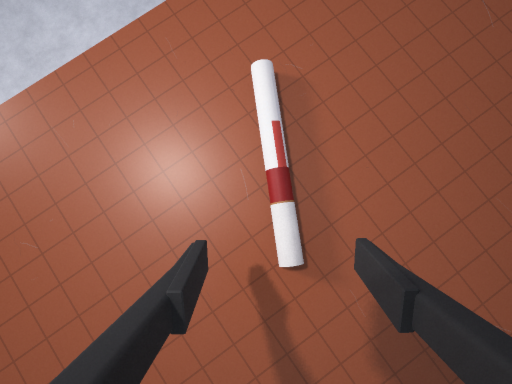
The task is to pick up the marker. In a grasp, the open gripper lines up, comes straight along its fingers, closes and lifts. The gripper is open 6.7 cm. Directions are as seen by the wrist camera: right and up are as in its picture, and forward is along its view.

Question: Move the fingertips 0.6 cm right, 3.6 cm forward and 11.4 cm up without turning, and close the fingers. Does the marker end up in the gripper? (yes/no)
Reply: no

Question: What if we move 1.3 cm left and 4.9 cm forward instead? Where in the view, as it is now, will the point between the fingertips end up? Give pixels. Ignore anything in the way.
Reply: [252, 237]

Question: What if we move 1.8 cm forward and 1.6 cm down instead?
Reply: [277, 276]
